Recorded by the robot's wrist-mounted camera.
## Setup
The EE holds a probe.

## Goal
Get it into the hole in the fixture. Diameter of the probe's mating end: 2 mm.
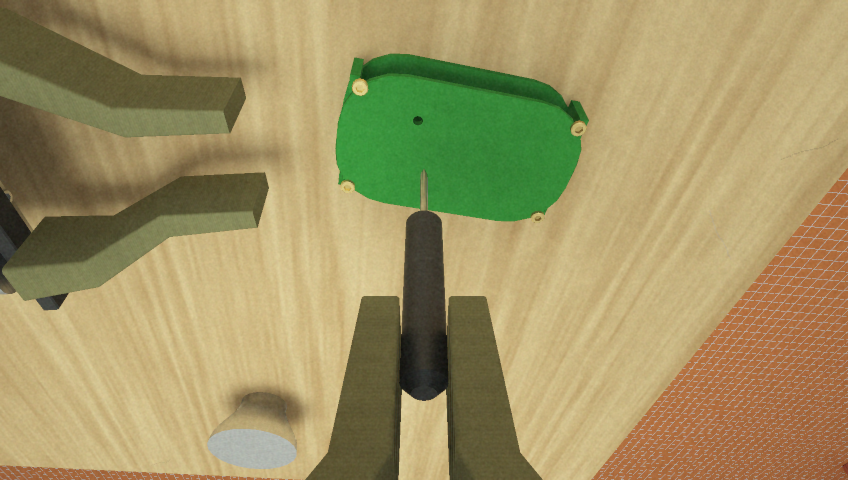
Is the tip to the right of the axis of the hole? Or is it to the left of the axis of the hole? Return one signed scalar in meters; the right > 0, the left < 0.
0.0018
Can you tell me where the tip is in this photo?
(424, 169)
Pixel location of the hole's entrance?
(417, 120)
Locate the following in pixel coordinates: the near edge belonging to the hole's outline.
(417, 116)
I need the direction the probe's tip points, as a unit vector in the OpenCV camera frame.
[0.00, -0.67, 0.74]
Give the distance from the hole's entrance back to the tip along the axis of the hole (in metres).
0.0260 m
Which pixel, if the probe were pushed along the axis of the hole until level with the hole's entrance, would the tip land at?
(423, 121)
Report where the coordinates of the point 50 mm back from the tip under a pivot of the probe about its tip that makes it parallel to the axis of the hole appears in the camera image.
(424, 313)
